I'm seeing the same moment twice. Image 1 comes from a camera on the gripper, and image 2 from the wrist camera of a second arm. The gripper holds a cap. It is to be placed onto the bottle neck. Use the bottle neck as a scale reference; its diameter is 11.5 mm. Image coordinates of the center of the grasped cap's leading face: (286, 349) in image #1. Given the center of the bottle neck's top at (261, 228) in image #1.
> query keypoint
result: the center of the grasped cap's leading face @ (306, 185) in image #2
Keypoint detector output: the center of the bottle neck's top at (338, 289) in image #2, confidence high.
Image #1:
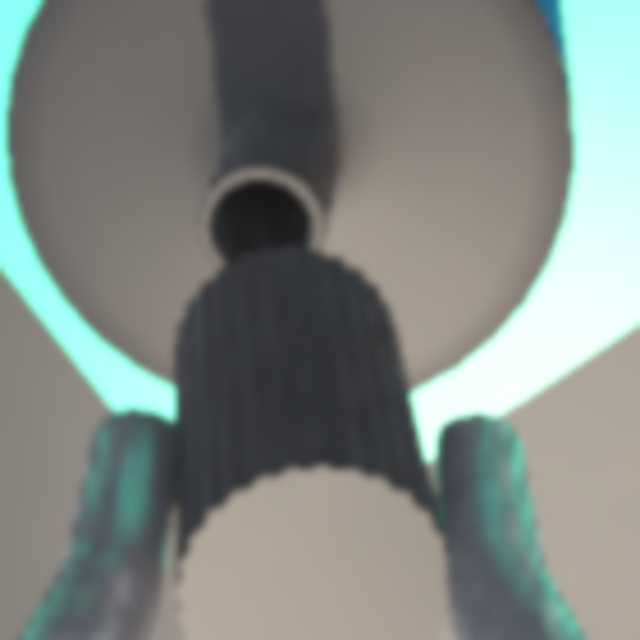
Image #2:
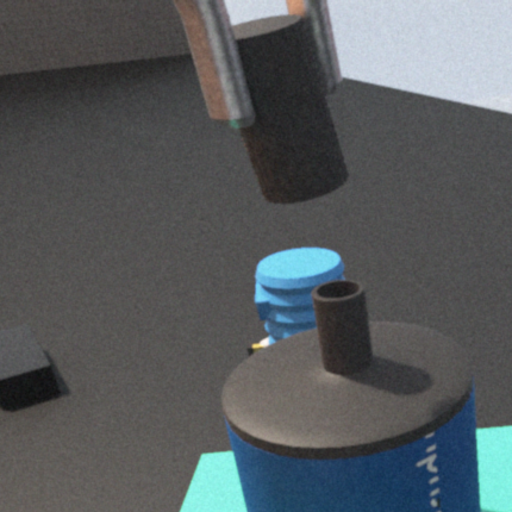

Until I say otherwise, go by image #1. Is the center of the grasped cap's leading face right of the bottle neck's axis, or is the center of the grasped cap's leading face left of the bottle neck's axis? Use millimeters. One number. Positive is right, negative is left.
+4.6
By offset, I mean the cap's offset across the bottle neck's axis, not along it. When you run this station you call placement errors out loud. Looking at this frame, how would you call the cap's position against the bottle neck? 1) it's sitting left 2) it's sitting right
2
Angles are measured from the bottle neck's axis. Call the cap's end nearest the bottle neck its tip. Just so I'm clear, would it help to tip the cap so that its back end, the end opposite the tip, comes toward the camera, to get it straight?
Yes
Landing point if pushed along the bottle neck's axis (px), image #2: (323, 297)
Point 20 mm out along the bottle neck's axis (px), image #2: (325, 200)
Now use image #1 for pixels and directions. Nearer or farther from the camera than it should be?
nearer
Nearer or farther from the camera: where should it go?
farther
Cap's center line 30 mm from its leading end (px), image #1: (314, 589)
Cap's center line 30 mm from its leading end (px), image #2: (254, 28)
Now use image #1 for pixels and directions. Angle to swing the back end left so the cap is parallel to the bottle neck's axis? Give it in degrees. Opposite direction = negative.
+10
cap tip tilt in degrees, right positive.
-10
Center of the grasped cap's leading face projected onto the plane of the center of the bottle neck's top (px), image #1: (314, 229)
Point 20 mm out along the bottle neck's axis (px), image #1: (232, 323)
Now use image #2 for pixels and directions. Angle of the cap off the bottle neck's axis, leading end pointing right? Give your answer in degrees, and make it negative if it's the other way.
+9
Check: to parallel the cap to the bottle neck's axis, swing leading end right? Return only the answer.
No
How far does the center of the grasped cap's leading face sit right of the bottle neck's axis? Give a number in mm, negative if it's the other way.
-3.3
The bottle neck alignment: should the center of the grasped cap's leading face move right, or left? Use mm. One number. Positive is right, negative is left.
+3.3
